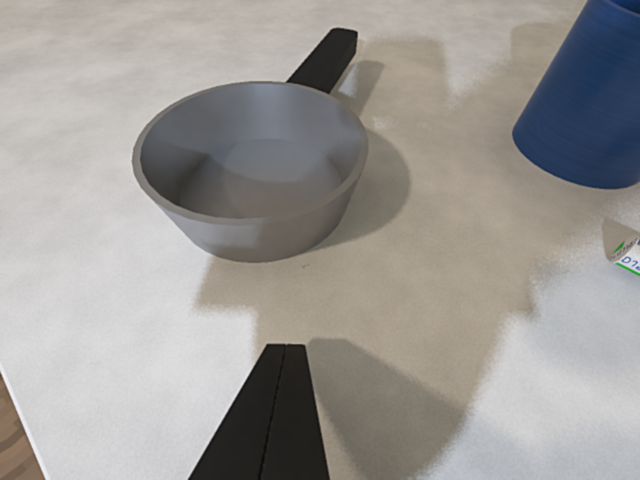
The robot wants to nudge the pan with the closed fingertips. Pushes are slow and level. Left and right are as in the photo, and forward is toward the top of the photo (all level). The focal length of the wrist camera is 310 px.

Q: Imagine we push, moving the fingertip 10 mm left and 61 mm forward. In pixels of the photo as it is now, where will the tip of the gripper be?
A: [274, 222]

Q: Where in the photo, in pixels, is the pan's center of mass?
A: [268, 162]

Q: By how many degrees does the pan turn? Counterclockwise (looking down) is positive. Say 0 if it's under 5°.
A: 0
